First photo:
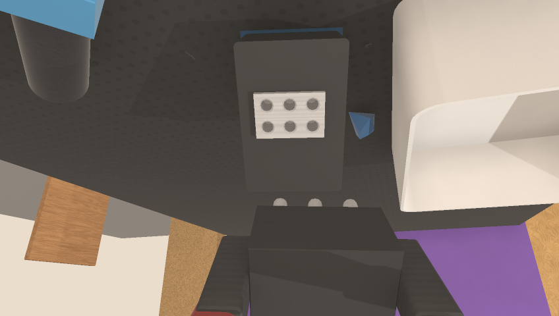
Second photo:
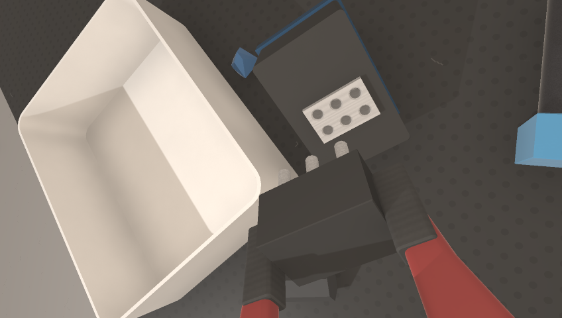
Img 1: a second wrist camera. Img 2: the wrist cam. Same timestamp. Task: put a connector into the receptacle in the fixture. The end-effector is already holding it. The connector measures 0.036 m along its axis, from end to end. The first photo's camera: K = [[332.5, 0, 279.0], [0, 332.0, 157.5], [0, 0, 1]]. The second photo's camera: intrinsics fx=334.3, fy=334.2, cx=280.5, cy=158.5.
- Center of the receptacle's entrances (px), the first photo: [289, 116]
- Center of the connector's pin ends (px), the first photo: [314, 220]
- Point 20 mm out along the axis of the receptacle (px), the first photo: [289, 130]
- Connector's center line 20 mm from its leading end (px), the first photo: [318, 254]
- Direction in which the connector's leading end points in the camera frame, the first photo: [0.04, -0.33, 0.94]
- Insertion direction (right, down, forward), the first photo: [0.04, -0.44, 0.90]
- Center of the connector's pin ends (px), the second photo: [319, 170]
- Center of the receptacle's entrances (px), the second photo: [341, 112]
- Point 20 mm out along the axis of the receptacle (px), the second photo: [344, 128]
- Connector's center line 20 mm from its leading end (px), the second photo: [325, 208]
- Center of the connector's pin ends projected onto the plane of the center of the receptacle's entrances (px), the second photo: [314, 100]
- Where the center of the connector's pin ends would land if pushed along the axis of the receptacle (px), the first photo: [306, 141]
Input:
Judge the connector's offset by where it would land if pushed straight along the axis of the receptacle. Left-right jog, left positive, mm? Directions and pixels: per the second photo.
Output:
-13.7 mm
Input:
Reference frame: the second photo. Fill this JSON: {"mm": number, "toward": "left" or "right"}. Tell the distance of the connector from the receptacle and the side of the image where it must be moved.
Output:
{"mm": 13.7, "toward": "right"}
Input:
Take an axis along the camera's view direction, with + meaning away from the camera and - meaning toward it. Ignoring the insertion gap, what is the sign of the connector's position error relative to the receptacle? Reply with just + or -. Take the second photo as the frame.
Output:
-
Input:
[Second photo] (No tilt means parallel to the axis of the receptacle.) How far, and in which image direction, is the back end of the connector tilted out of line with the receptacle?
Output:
3° to the right
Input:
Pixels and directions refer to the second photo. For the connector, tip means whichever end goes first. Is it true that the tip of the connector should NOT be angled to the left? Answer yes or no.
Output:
yes
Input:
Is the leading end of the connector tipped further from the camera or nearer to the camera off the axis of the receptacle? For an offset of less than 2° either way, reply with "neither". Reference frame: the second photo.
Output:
Nearer
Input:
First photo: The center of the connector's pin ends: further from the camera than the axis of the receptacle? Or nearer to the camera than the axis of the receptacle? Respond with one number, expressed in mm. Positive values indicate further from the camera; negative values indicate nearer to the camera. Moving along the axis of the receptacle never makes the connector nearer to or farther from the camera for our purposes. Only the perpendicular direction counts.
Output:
+14.6
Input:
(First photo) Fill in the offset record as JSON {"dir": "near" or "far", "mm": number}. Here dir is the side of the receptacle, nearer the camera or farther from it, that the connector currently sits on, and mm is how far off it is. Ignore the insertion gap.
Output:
{"dir": "far", "mm": 14.6}
